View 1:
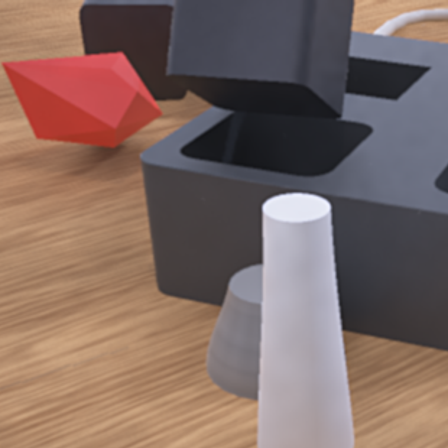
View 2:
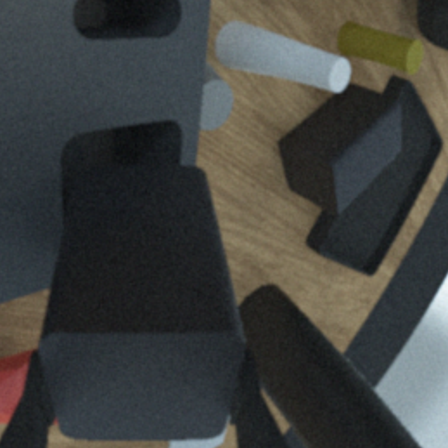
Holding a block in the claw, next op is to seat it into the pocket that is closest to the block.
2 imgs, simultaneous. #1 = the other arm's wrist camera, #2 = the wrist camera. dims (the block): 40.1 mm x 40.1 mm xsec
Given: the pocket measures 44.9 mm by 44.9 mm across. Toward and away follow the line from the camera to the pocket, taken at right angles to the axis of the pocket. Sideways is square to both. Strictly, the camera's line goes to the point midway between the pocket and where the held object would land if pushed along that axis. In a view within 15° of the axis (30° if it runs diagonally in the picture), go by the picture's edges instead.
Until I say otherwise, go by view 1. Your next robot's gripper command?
Swing the block's rear end 9° left and 31° toward the camera, pivoting on its tip. Turn it 4° clockwise, as seen from its rear end. Move the block 5 mm right and 3 mm toward the camera. Then push it straight in.
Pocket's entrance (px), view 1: [280, 139]
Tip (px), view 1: [258, 97]
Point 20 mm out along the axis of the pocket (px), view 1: [276, 69]
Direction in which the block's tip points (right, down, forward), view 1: [-0.11, 0.99, 0.03]
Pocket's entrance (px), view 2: [124, 190]
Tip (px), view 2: [141, 221]
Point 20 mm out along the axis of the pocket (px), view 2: [157, 216]
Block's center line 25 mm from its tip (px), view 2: [141, 271]
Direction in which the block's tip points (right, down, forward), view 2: [0.00, -0.61, 0.79]
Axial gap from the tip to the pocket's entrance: 11 mm
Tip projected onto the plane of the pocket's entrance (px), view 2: [123, 206]
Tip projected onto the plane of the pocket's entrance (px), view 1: [260, 136]
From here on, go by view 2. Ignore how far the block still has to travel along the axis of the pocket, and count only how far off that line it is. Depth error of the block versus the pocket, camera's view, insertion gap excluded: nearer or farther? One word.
farther
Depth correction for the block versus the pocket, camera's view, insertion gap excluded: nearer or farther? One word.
nearer
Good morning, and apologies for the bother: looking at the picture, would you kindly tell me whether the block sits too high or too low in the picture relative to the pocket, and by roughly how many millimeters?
Too low, by 4 mm
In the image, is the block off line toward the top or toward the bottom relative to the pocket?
Toward the bottom
